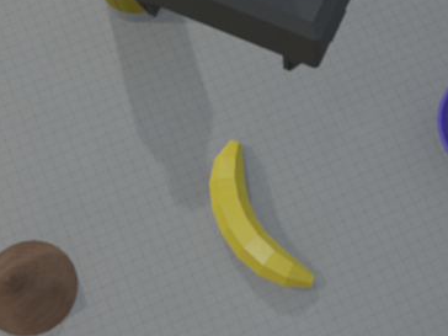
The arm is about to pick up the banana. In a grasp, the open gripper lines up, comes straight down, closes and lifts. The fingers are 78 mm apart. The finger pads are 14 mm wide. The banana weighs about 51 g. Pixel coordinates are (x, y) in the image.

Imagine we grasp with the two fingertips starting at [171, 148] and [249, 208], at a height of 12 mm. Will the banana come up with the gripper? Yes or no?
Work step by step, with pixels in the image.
Way in: a finger hits the banana at [243, 212].
Answer: No
